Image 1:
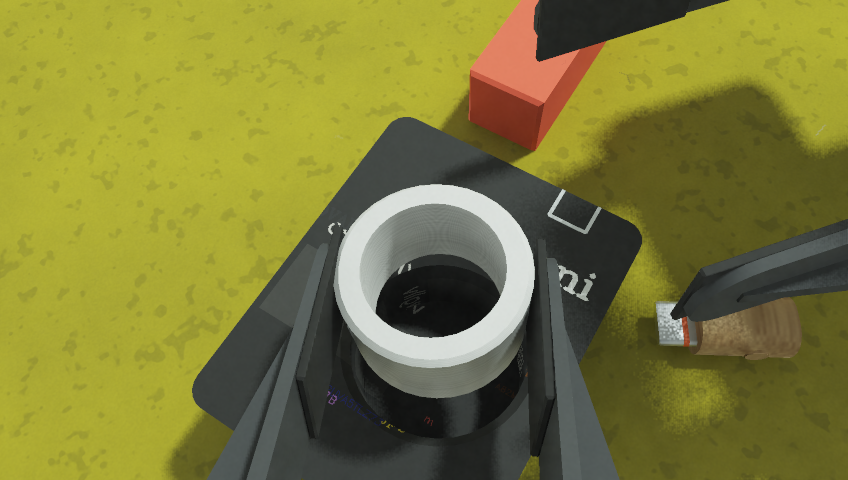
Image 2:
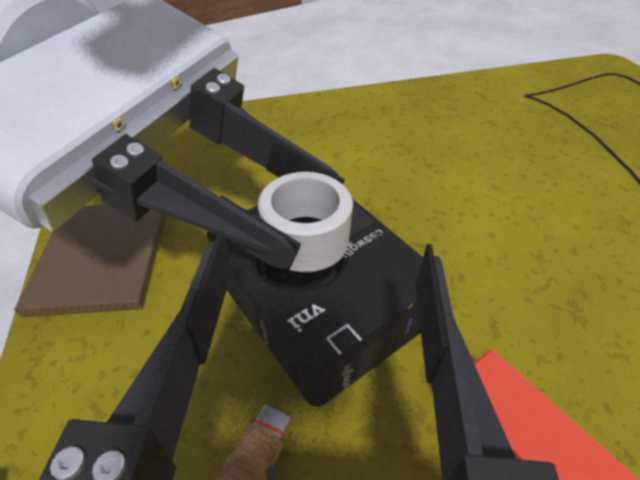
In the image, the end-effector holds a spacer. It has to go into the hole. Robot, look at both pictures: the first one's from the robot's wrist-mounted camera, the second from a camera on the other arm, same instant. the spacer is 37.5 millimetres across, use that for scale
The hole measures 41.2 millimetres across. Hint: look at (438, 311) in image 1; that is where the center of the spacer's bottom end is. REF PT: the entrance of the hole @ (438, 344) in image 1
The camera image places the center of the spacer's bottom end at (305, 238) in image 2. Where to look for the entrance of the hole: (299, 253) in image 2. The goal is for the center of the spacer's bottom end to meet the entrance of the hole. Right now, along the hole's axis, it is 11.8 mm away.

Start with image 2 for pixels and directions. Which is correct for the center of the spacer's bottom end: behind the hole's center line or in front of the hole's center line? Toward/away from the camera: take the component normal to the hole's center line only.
In front
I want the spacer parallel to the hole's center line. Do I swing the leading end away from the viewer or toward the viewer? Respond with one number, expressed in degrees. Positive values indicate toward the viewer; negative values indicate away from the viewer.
-1
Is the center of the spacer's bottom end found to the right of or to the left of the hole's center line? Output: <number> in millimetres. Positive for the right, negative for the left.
3
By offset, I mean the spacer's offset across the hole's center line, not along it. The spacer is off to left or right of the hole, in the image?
Right
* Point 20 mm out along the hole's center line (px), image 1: (436, 314)
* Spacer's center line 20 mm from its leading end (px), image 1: (433, 271)
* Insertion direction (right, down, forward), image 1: [0.05, 0.44, 0.90]
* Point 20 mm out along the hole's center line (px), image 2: (297, 222)
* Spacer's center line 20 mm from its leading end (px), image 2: (305, 203)
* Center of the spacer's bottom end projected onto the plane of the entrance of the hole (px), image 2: (306, 255)
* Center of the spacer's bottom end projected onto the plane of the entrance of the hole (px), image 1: (440, 328)
